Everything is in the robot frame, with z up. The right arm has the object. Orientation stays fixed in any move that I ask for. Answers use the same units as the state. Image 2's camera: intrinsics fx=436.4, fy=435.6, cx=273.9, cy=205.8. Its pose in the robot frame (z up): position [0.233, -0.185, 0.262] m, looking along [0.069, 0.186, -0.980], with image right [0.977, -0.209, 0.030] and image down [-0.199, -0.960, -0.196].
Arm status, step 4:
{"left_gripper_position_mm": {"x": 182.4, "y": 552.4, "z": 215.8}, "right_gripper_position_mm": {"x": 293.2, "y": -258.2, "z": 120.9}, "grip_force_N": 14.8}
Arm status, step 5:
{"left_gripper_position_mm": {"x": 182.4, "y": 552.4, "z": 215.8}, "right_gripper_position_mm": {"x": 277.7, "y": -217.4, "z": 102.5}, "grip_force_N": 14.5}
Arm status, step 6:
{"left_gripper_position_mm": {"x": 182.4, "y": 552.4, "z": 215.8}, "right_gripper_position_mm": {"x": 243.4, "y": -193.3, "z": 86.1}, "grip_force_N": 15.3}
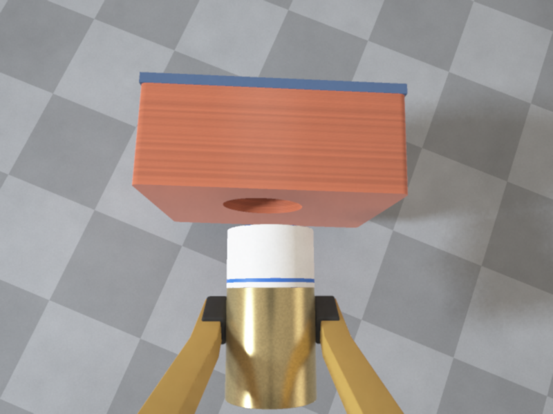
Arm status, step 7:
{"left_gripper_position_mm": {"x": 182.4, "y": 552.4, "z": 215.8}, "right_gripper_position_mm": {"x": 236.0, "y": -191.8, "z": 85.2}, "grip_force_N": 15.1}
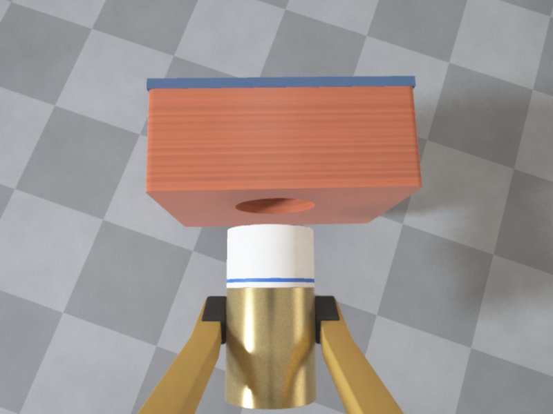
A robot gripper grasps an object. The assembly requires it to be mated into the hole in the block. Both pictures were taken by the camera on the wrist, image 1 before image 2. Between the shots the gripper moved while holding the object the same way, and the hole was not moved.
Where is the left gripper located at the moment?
{"x": 182.4, "y": 552.4, "z": 215.8}
